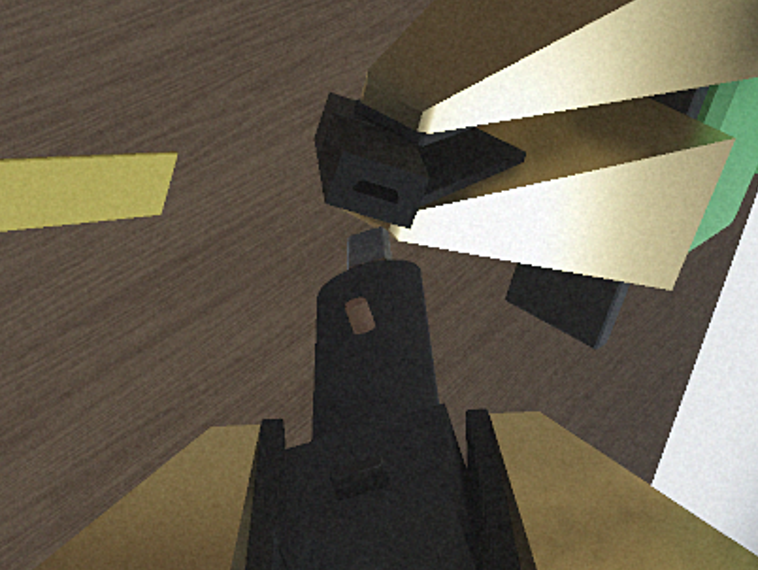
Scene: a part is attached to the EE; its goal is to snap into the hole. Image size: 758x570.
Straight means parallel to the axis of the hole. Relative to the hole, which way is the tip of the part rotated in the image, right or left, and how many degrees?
Right, 4 degrees
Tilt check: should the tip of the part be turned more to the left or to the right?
left
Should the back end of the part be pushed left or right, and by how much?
Right, 4°
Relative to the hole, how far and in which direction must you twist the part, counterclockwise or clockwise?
Twist it 37° clockwise.
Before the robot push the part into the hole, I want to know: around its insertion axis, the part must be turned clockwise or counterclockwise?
Clockwise
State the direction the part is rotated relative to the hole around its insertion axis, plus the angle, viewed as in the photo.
counterclockwise, 37°
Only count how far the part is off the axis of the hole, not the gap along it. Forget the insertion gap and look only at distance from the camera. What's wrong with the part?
Too far from the camera.
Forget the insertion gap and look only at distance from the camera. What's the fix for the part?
Move it toward the camera.
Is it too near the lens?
No
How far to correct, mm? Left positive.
-2.5 mm
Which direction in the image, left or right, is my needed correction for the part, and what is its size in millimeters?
Right, 2.5 mm
